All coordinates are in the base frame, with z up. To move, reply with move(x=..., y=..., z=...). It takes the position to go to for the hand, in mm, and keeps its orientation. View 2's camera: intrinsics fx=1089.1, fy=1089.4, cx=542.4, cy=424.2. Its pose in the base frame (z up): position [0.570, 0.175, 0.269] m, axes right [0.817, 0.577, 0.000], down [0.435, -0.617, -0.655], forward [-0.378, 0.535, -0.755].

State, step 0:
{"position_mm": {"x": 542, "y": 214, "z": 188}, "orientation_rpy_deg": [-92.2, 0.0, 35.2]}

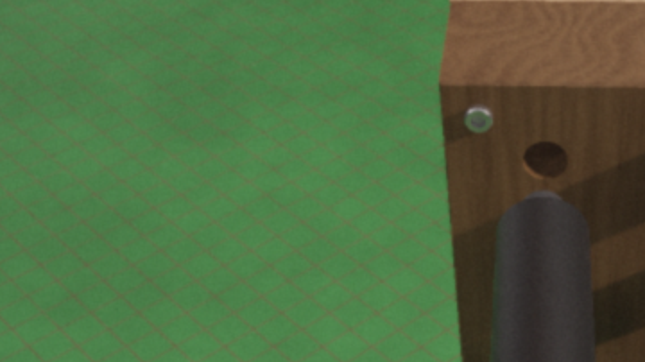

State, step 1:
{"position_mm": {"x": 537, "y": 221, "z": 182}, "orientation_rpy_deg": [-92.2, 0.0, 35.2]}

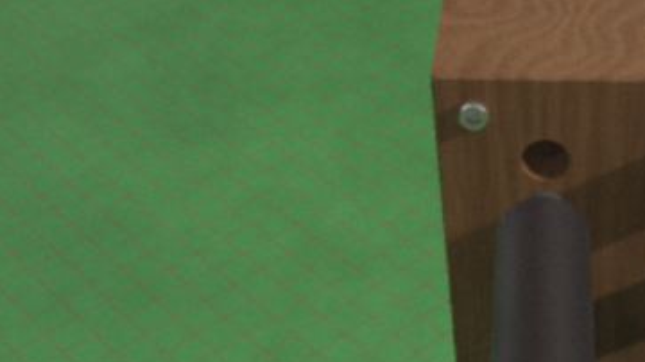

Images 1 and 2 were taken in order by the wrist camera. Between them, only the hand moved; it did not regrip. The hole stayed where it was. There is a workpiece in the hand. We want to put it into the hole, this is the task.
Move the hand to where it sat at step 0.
move(x=542, y=214, z=188)

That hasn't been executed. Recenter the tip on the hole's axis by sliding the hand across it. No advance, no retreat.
move(x=537, y=221, z=180)

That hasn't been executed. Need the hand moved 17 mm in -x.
move(x=520, y=221, z=182)
